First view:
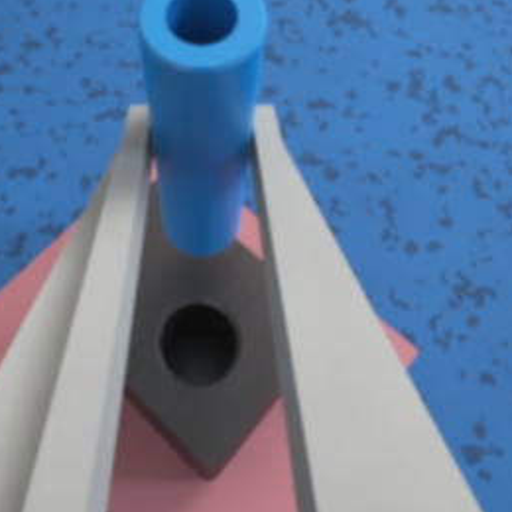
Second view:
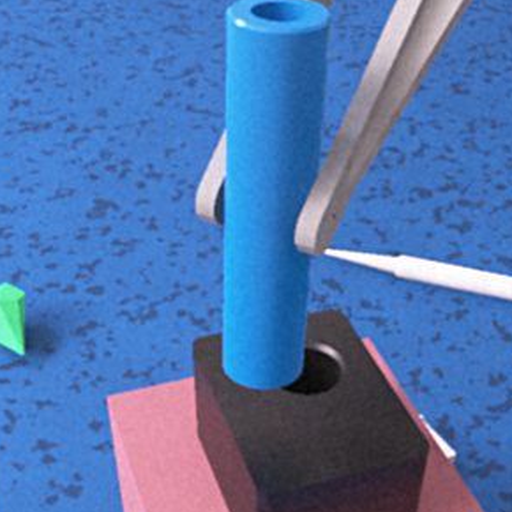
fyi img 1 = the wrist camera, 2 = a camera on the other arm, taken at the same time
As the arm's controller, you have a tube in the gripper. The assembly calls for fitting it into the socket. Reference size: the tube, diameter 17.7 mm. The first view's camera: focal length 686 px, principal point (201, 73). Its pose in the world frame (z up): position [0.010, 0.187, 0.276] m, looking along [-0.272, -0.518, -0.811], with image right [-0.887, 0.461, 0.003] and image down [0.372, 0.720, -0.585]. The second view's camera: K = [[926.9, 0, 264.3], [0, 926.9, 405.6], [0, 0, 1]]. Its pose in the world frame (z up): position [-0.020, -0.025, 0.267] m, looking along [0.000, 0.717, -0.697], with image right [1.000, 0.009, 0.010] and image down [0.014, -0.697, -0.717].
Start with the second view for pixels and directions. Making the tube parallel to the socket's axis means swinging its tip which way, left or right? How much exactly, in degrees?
right, 2°
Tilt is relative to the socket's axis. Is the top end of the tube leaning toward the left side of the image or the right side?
Right side
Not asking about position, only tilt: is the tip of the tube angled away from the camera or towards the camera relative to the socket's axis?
towards
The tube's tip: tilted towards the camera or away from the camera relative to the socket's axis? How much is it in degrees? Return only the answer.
towards, 3°
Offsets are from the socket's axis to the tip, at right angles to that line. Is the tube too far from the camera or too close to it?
Too close to the camera, by 19.6 mm.
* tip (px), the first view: (201, 218)
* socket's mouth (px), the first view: (198, 340)
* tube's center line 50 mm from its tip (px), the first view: (201, 110)
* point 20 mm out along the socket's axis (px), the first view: (198, 314)
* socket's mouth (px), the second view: (305, 367)
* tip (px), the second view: (262, 363)
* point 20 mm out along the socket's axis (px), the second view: (309, 304)
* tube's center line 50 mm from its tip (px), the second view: (272, 154)
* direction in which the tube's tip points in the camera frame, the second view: [-0.04, 0.75, 0.66]
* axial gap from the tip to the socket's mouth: 18.3 mm
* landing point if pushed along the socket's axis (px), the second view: (262, 421)
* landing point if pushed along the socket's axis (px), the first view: (201, 248)
